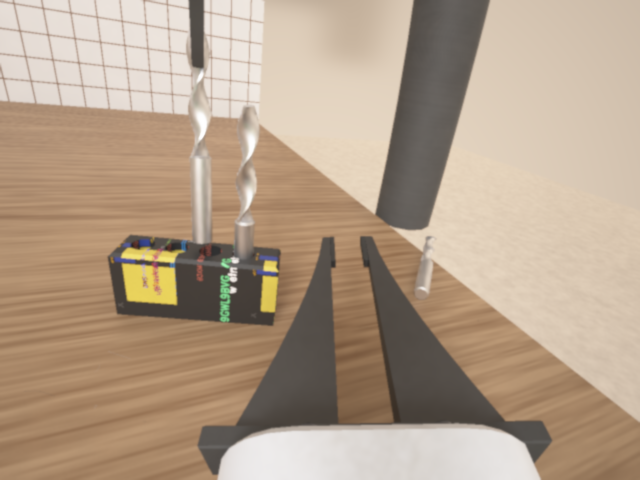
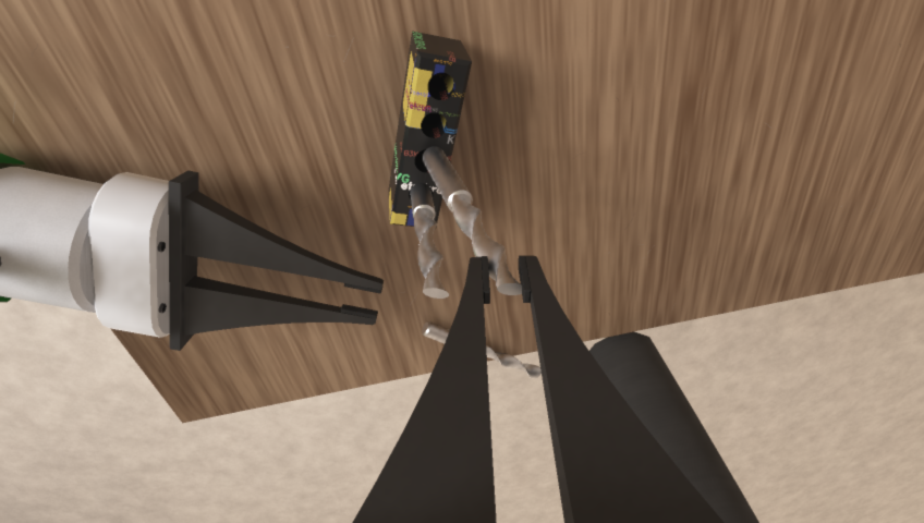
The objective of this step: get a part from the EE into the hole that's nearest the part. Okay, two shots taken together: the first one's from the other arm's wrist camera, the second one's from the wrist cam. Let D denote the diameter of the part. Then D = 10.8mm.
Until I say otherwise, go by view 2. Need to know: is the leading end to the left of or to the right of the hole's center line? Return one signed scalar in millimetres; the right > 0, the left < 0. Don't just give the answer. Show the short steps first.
Leading end at [433, 156], hole at [427, 161]
Gap along the axis ≈ 4.0 mm
Pushed straight in, it lands at [432, 152]
Its miss has a component of 6.7 px to the right
Scale that way ≈ 2.03 px/mm
Offset = 6.7 / 2.03 = 3.3 mm
Final answer: 3.3
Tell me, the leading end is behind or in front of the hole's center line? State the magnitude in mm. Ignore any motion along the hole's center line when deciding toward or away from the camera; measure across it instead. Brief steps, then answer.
View 2: leading end at [433, 156], hole at [427, 161]
View 1: leading end at [202, 242], hole at [210, 250]
Let g be the gap along the axis, d the offset away from view 2's camera, and s the offset to the right in view 2
s ≈ 3.3 mm
In view 2 it looks -1.9 mm out along the axis: 0.43 g + 0.9 d - 0.01 s = -1.9
In view 1 it looks 4.9 mm out along the axis: 0.87 g + 0.06 d + 0.49 s = 4.9
Solving: g = 4.1 mm, d = -4.0 mm
Final answer: 4.0 mm in front
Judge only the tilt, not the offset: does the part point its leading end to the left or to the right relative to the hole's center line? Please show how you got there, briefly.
Leading end at [433, 156]
50 mm back along its center line: [462, 205]
If it were straight, that would be at [444, 207]
The difference has a component of 18.0 px to the right
At about 2.45 px/mm, that's 18.0 / 2.45 = 7.3 mm
Its tail end leans asin(7.3 / 50) = 8° that way, so its leading end points to the left
Final answer: Left
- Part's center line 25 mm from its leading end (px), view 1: [201, 199]
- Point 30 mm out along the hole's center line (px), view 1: [210, 201]
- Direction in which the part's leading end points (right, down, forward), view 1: [-0.08, 0.95, 0.32]
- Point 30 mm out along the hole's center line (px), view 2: [432, 189]
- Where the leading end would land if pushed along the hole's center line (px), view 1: [202, 248]
